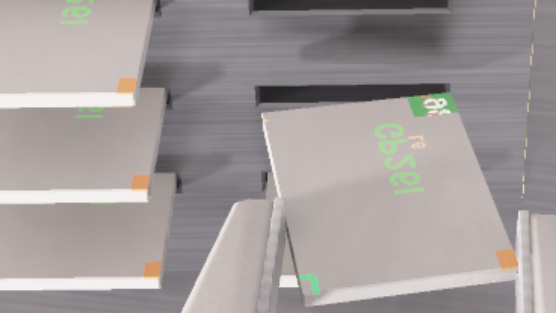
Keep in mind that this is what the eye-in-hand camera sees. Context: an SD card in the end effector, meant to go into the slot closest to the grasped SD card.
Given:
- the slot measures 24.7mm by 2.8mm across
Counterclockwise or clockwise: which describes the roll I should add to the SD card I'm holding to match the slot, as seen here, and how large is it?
Counterclockwise, 2°.
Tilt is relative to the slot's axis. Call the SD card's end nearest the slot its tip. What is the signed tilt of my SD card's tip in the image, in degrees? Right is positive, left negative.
-11°
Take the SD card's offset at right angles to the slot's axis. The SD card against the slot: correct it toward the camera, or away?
away
